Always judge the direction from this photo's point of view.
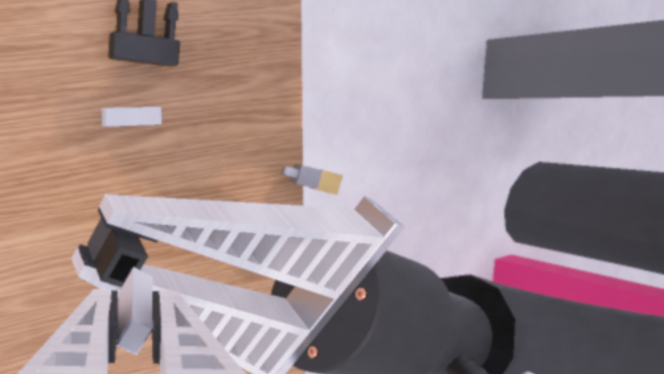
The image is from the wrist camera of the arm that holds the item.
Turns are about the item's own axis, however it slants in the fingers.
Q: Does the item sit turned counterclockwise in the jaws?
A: no
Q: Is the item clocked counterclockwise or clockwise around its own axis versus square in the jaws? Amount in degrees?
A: 27.4° clockwise
